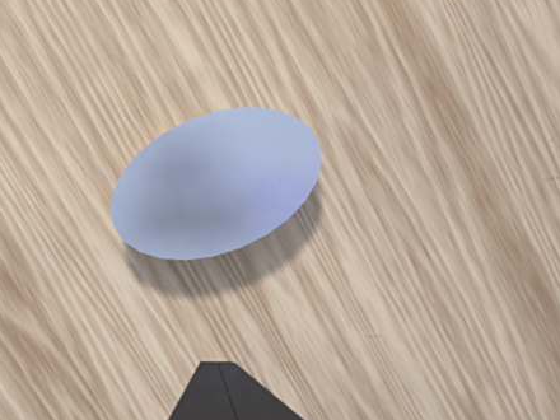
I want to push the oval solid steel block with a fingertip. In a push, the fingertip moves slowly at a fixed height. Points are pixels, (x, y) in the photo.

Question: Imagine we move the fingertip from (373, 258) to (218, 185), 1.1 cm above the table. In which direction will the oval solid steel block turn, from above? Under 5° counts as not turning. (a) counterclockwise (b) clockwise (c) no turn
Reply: c
